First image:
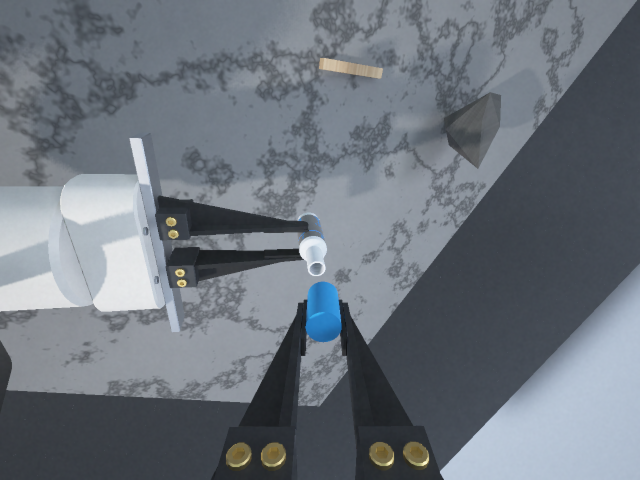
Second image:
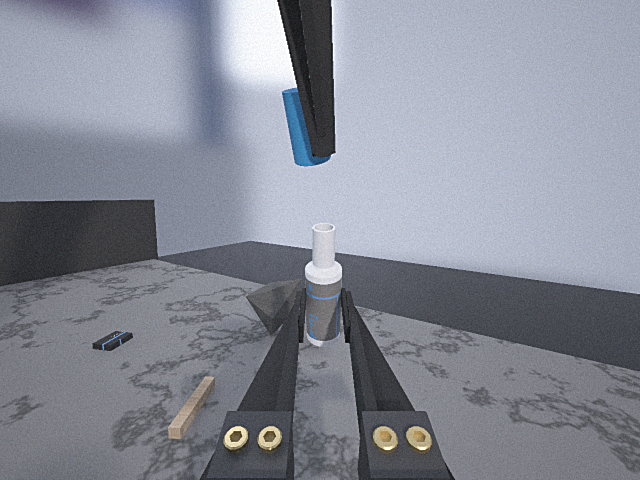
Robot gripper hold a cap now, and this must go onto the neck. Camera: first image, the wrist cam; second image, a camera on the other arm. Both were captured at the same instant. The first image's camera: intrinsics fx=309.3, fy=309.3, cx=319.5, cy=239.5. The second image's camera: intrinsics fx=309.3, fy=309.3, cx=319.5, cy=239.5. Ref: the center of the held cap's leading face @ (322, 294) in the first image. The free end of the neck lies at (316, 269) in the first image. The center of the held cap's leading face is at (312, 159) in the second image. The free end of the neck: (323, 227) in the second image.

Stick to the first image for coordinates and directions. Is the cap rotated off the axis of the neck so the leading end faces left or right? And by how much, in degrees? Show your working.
Leading end at (322, 294)
20 mm back along its center line: (323, 317)
If it were straight, that would be at (328, 322)
The difference has a component of 3.8 px left
At about 2.25 px/mm, that's 3.8 / 2.25 = 1.7 mm
Its rear end leans asin(1.7 / 20) = 5° that way, so its leading end points right
=> right, 5 deg
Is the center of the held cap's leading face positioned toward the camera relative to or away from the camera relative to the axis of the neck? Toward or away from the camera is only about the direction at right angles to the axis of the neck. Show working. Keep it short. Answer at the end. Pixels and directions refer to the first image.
The first image: leading end at (322, 294), neck at (316, 269)
The second image: leading end at (312, 159), neck at (323, 227)
Let g be the gap along the axis, d the offset away from the first image's camera, and s the offset to the right in the first image
s ≈ 0.6 mm
In the first image it looks 13.2 mm out along the axis: 0.56 g + 0.83 d = 13.2
In the second image it looks 27.8 mm out along the axis: 0.92 g + 0.09 d + 0.39 s = 27.8
Solving: g = 30.4 mm, d = -4.6 mm
=> toward
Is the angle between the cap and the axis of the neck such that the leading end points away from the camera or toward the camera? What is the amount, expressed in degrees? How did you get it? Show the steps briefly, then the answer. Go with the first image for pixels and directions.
If it were straight, the cap would be seen about 39° from end-on
It's seen about 30° from end-on
Its rear end leans 39 - 30 = 9° toward the camera, so its leading end points away from the camera
=> away, 9 deg
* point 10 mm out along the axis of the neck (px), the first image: (318, 278)
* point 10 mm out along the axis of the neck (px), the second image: (324, 206)
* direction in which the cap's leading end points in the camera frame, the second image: [0.13, 0.83, 0.53]
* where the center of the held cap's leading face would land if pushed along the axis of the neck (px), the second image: (313, 227)
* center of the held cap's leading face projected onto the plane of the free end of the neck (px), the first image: (316, 262)
